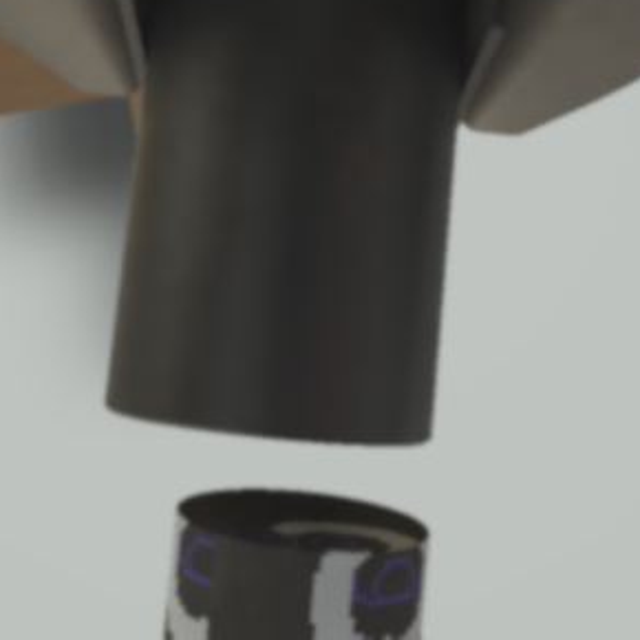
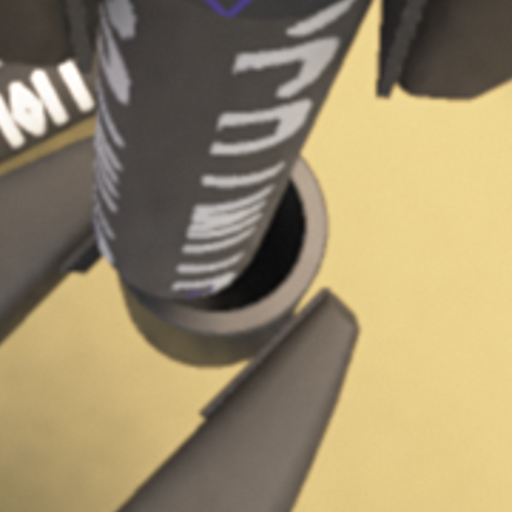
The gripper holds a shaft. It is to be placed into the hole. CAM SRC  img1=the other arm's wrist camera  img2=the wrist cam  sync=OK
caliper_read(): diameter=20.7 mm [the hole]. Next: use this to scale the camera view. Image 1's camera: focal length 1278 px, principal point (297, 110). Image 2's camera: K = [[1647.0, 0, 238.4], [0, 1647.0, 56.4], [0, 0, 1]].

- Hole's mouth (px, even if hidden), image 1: (267, 424)
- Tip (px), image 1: (303, 517)
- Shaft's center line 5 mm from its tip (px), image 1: (296, 585)
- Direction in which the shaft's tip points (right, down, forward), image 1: [0.10, -0.99, 0.08]
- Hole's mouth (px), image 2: (218, 224)
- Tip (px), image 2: (178, 214)
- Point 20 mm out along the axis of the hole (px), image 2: (223, 192)
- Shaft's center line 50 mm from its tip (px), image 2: (211, 77)
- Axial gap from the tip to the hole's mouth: 6 mm
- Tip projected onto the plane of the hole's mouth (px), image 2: (177, 223)
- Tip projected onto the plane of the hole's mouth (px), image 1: (311, 432)
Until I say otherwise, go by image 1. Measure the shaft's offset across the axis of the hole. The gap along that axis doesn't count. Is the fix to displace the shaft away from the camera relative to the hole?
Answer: Yes
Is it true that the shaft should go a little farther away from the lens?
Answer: Yes
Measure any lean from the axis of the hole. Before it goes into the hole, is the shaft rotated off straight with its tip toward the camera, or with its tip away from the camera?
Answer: It's rotated with its tip toward the camera.
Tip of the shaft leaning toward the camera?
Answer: Yes
